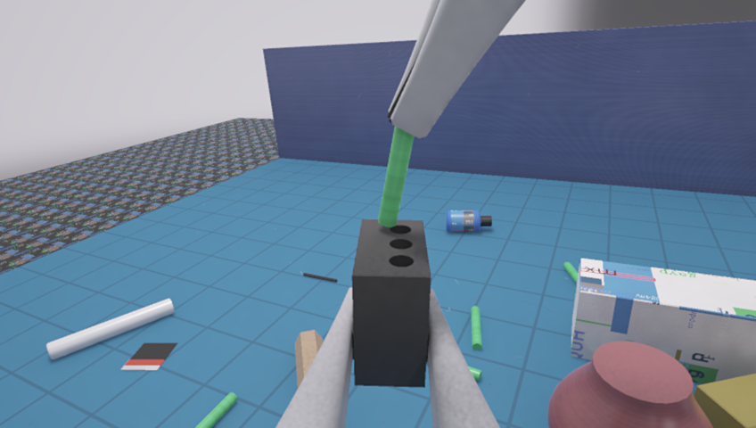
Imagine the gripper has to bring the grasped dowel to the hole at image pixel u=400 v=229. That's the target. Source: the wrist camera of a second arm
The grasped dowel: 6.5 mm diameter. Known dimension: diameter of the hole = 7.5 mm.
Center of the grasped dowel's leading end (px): x=386, y=223
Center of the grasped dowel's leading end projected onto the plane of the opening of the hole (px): x=386, y=229
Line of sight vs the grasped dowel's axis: 64°
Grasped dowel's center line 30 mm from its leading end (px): x=403, y=139

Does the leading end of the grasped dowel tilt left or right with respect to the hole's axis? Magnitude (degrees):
Left, 9°

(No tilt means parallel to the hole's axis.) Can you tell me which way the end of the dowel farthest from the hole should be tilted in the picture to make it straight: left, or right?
Left
